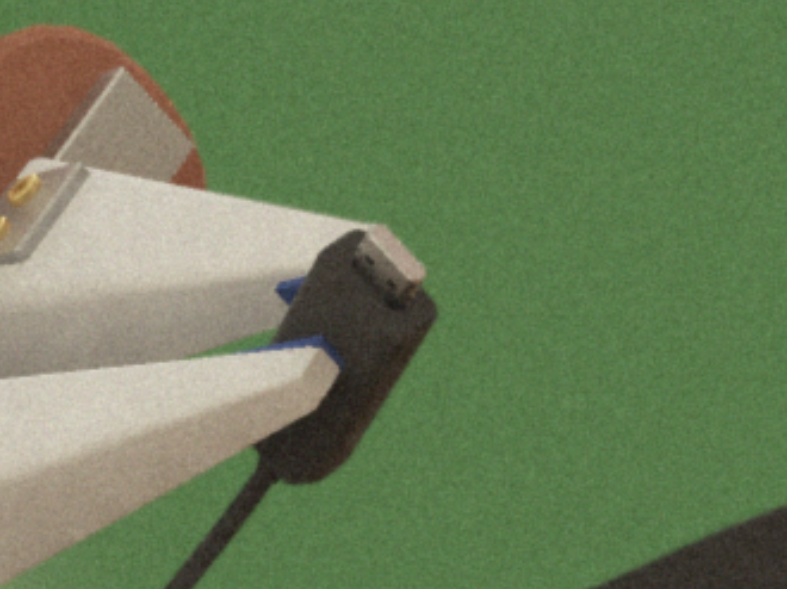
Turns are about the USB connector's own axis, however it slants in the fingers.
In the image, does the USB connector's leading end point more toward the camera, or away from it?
toward
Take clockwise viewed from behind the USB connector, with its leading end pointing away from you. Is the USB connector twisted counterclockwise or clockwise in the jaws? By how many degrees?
19 degrees counterclockwise
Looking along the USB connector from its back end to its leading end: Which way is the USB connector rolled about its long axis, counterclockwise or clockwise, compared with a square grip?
counterclockwise
